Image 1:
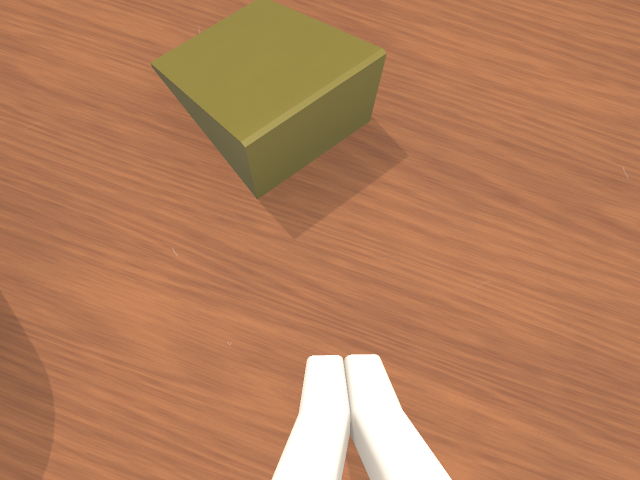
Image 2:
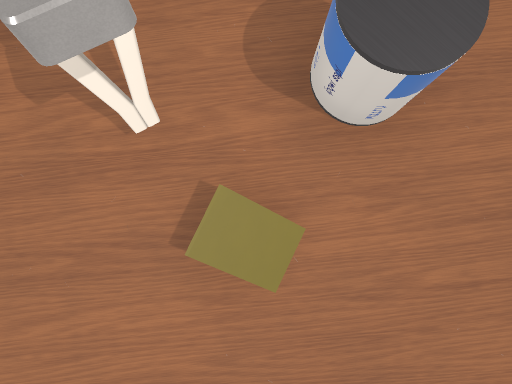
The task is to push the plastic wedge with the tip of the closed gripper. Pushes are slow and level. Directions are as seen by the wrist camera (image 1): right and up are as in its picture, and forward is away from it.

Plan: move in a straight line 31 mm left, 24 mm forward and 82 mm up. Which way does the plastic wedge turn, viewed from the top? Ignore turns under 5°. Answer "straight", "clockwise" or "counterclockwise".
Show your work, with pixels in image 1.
The push goes from [343, 370] to [233, 68].
In image 1, it goes mostly up.
The center of mass is at [273, 91]. Projected to the push's height, it's at [269, 53].
The push's line passes left of the center of mass.
Pushing up, left of the center of mass, turns it clockwise.
Answer: clockwise
